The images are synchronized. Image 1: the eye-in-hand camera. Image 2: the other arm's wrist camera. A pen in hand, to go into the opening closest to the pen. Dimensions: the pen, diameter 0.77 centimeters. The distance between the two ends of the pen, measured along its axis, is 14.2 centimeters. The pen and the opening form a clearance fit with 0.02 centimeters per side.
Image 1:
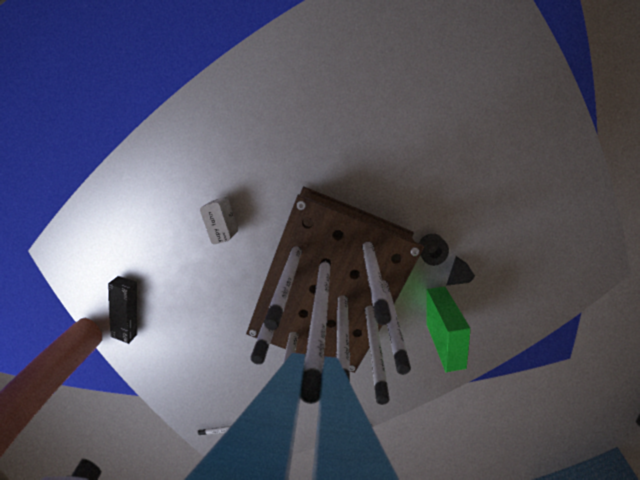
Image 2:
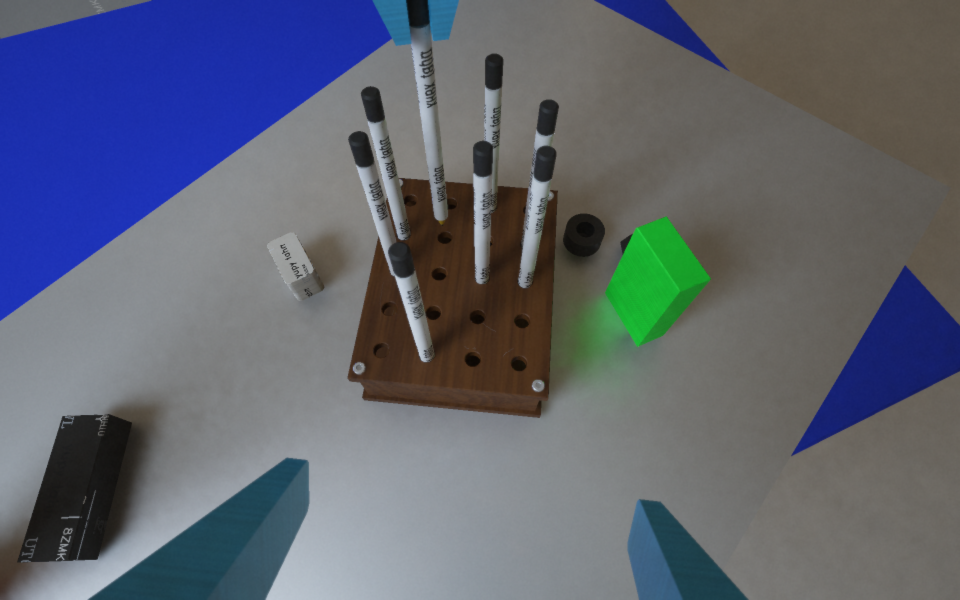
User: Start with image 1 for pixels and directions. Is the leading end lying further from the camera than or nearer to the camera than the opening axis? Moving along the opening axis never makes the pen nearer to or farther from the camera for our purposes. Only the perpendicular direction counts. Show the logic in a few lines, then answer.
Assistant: Image 1: leading end at [325, 262], opening at [325, 263]
Image 2: leading end at [442, 225], opening at [445, 237]
Let g be the gap along the axis, d the offset away from image 1's camera, and s the offset to the right in image 1
s ≈ -0.5 mm
In image 1 it looks -0.9 mm out along the axis: 0.37 g + 0.93 d = -0.9
In image 2 it looks 6.8 mm out along the axis: 0.54 g - 0.84 d + 0.05 s = 6.8
Solving: g = 6.9 mm, d = -3.7 mm
Answer: nearer
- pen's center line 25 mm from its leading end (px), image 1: [323, 275]
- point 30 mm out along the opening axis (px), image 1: [324, 279]
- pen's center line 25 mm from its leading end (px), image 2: [439, 199]
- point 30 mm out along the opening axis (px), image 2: [441, 206]
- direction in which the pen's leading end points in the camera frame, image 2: [0.00, 0.43, 0.90]
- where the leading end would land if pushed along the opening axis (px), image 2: [443, 232]
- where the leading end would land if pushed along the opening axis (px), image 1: [325, 258]
